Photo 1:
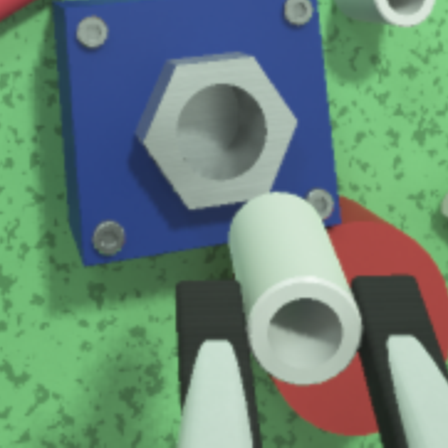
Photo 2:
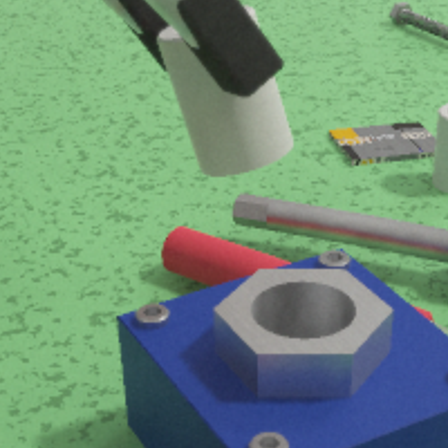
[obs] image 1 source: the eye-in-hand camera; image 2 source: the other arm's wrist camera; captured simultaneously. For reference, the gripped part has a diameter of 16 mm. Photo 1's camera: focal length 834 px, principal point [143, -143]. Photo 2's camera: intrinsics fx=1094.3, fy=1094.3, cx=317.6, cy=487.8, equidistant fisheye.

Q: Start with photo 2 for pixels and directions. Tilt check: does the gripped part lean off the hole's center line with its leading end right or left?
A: Right
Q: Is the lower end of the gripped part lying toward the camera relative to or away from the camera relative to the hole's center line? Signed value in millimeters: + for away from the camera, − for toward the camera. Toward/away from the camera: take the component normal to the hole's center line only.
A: -4
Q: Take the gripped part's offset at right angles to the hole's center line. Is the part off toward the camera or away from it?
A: toward
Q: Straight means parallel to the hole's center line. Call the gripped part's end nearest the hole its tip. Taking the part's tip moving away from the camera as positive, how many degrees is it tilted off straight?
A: -5°
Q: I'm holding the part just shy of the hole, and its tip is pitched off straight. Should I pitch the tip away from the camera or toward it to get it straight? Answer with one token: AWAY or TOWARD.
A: AWAY
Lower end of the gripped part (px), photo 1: [276, 238]
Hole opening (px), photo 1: [221, 131]
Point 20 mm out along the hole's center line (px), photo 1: [253, 153]
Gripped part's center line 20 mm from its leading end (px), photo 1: [299, 315]
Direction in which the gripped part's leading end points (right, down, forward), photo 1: [0.00, -0.09, 1.00]
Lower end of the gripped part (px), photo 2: [246, 155]
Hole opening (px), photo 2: [303, 309]
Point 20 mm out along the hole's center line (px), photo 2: [305, 213]
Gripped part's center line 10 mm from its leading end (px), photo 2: [229, 100]
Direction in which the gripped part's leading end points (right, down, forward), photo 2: [0.25, 0.76, 0.60]
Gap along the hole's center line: 33 mm
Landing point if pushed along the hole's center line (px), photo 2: [249, 321]
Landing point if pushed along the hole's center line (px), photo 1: [220, 185]
